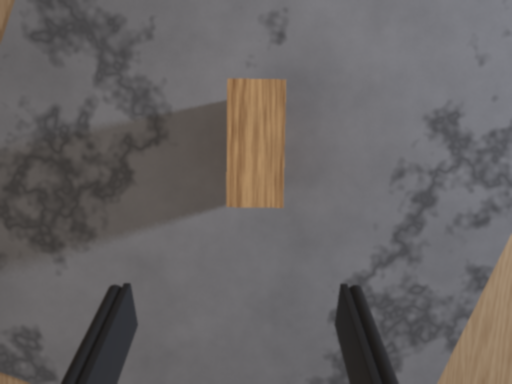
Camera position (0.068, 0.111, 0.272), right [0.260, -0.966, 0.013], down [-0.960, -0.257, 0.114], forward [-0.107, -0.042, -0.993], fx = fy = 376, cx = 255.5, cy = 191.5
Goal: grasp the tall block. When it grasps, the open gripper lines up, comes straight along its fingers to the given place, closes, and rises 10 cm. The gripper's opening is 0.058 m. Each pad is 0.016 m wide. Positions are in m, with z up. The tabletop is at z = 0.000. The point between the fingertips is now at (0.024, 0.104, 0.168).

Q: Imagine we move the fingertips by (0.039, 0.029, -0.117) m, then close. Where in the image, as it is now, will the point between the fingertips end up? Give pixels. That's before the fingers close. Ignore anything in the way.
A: (213, 147)

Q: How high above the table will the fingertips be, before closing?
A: 0.051 m

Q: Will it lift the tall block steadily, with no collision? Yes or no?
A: No

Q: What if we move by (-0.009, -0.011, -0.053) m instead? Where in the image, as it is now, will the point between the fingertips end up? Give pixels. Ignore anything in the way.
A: (260, 278)

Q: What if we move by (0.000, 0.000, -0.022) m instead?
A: (238, 278)

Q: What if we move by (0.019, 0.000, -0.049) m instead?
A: (252, 212)
